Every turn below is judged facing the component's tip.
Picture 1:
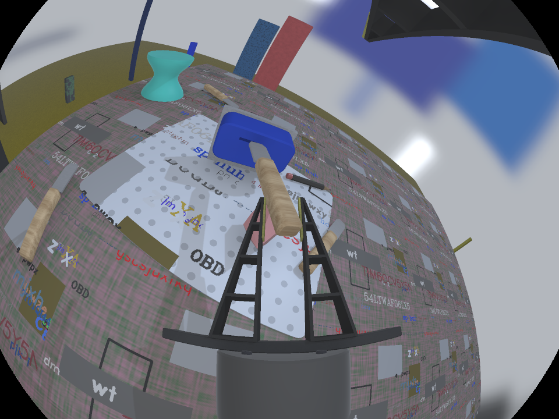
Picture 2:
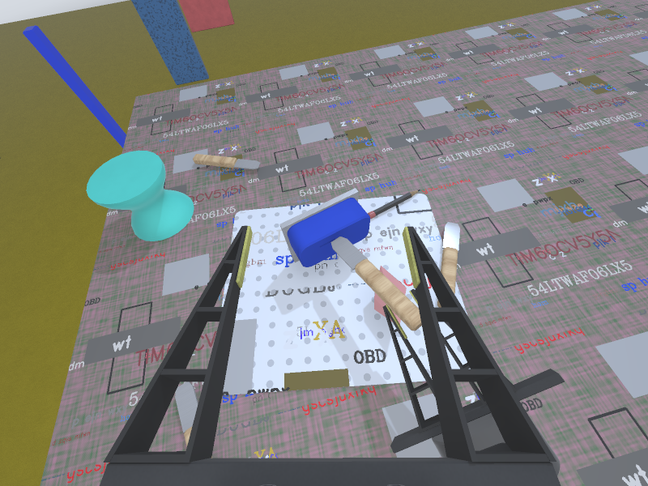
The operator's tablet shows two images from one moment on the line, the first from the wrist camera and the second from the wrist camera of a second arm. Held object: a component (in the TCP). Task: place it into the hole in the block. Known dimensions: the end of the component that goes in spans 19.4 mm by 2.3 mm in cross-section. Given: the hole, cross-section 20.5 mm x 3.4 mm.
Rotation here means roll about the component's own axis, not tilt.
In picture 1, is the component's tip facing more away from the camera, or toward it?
Away
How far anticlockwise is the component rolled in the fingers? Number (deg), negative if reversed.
25
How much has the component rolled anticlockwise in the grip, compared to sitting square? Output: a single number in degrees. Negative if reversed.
25
